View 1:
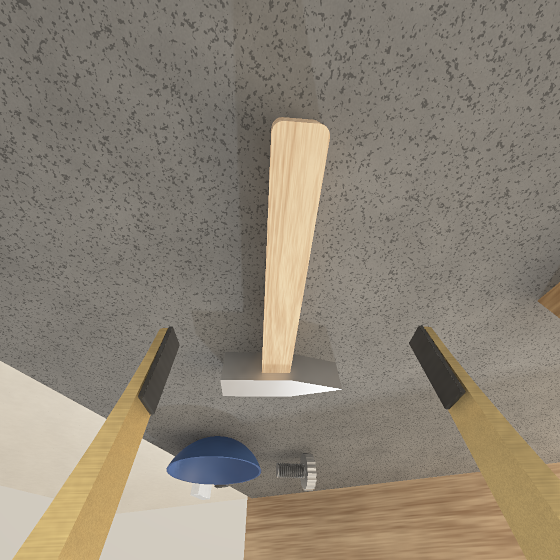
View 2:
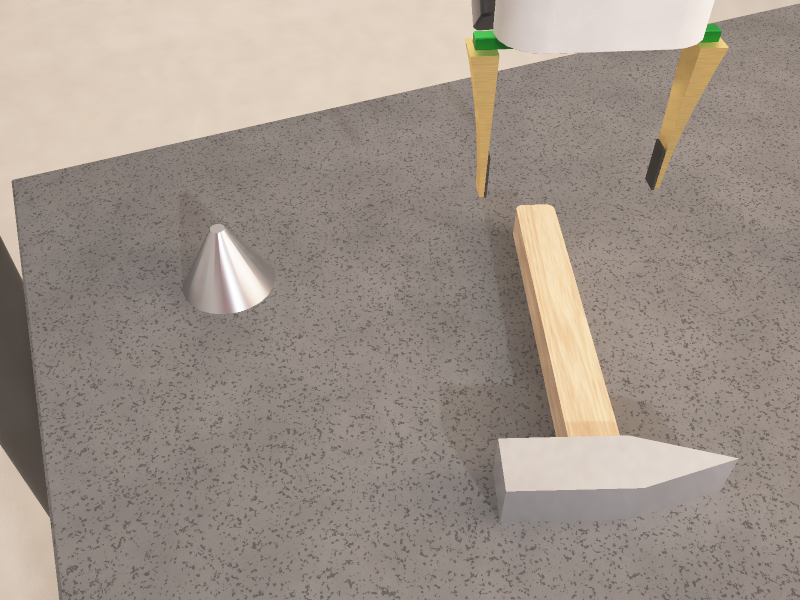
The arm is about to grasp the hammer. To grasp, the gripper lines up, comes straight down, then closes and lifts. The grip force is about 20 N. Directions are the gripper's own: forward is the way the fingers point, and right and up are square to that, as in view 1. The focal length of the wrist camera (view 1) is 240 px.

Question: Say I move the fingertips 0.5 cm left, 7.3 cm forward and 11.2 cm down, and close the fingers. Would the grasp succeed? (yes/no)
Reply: yes

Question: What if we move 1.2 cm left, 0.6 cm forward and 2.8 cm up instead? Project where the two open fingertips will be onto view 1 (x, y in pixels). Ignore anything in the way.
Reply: (125, 266) and (401, 267)

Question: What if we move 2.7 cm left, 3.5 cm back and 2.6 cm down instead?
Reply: (76, 473) and (355, 466)

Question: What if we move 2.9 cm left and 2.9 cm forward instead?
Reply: (134, 287) and (327, 287)

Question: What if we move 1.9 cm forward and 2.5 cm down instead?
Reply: (200, 338) and (378, 336)

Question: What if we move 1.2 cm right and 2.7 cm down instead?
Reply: (218, 373) and (417, 371)

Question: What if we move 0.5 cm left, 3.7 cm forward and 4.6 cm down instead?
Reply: (205, 336) and (352, 335)

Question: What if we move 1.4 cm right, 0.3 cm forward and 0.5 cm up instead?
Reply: (212, 321) and (449, 320)

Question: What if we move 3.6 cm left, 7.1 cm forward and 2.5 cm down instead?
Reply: (165, 275) and (300, 276)
